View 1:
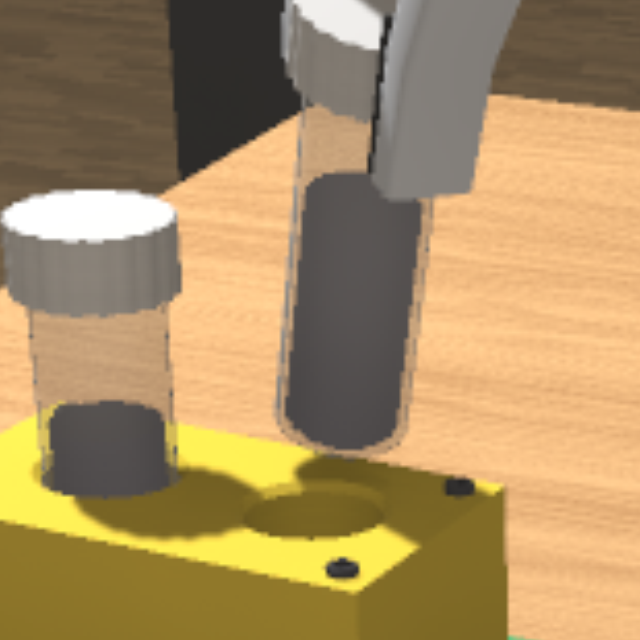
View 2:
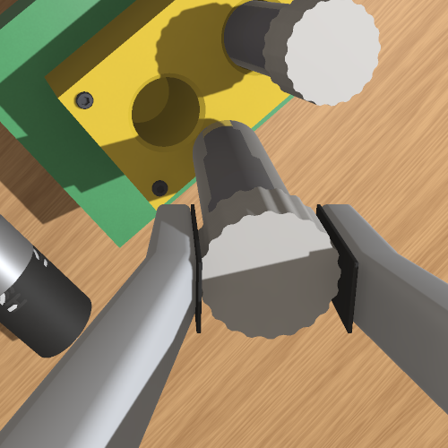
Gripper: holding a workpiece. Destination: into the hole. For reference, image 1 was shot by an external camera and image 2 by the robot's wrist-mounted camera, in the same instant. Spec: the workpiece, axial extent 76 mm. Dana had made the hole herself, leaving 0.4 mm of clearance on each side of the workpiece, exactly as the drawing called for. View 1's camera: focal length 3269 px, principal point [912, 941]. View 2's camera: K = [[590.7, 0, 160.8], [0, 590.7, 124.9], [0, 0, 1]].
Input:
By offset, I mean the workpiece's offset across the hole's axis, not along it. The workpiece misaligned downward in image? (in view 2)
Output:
Yes
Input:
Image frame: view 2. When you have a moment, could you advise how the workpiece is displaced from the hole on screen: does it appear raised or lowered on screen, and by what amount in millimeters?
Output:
Lowered, 12.2 mm
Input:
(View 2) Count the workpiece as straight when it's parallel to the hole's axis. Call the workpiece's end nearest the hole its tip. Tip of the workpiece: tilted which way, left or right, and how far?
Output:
17° to the right
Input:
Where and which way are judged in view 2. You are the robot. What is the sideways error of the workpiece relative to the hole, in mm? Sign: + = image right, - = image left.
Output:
+17.3 mm
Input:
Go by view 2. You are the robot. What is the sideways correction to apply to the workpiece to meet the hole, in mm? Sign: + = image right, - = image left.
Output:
-17.3 mm
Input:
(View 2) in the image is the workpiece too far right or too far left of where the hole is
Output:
too far right
